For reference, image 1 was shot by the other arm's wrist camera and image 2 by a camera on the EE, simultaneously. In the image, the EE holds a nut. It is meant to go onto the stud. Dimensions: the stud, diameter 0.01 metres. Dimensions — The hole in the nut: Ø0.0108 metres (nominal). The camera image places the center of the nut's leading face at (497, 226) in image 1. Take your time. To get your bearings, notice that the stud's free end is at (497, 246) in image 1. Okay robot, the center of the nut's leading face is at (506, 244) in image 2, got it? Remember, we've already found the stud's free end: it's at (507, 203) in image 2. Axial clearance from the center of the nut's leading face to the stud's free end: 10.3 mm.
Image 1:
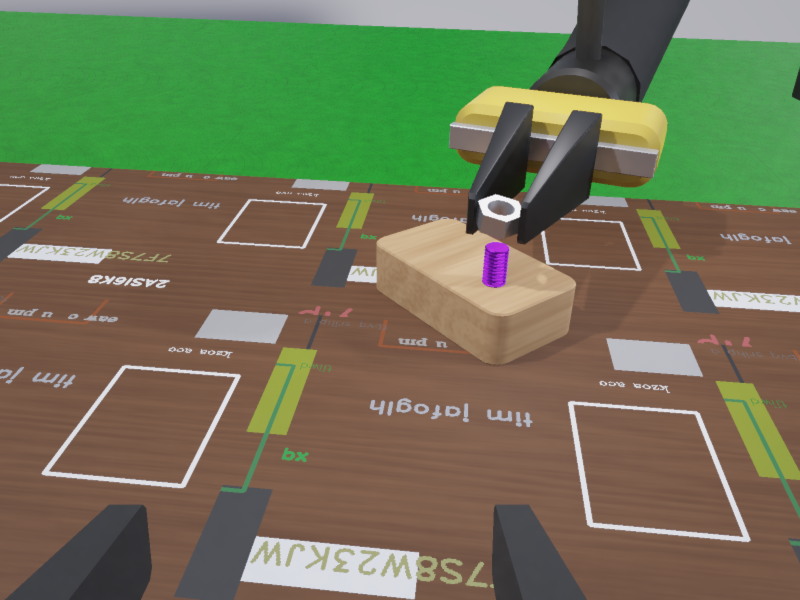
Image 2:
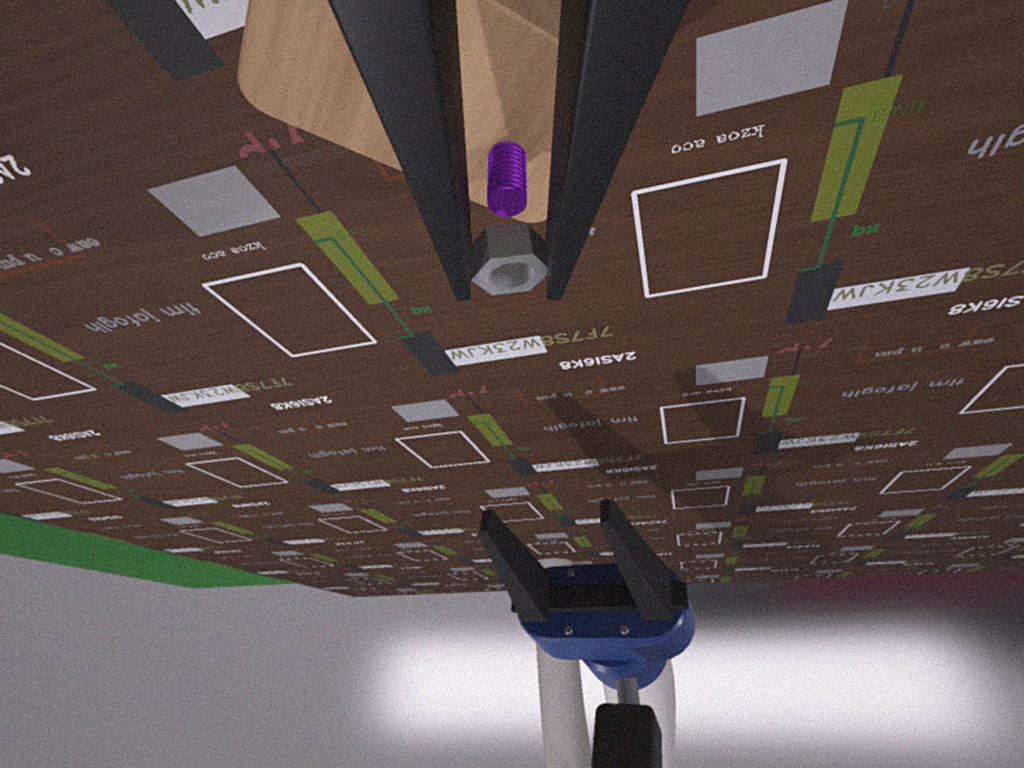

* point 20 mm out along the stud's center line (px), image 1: (501, 200)
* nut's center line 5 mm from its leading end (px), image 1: (499, 215)
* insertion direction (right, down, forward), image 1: [-0.02, 0.87, 0.50]
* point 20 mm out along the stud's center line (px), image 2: (506, 268)
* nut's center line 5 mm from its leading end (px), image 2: (509, 262)
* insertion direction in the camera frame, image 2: [0.00, -0.87, 0.48]
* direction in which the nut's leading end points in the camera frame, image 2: [-0.14, -0.93, 0.35]
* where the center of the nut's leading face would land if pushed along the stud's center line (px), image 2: (506, 212)
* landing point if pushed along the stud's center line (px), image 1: (494, 249)
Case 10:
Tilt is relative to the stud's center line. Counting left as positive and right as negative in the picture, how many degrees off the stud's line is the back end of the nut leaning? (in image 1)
-6°
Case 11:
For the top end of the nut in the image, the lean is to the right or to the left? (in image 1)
right
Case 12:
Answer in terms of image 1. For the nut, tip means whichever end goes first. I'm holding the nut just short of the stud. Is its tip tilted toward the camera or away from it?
Away from the camera.
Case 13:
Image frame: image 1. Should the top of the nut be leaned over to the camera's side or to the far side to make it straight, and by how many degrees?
To the far side, 10 degrees.
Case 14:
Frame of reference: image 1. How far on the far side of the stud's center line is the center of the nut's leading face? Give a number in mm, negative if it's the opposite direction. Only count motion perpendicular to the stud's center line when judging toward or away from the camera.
-3
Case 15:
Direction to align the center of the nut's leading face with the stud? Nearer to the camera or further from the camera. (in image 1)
further
